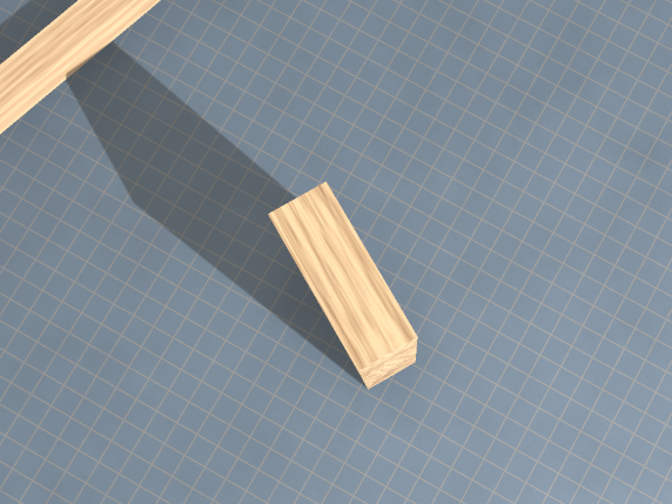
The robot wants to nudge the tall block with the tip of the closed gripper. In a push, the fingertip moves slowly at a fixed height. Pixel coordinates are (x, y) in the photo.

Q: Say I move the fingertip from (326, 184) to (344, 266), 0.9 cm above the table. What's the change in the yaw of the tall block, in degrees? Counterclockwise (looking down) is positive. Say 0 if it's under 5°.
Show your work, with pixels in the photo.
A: In the photo, it goes mostly down.
The center of mass is at (349, 295). Projected to the push's height, it's at (353, 309).
The push's line passes through the center of mass.
Pushing down, through the center of mass, slides it with almost no turn.
Answer: 0
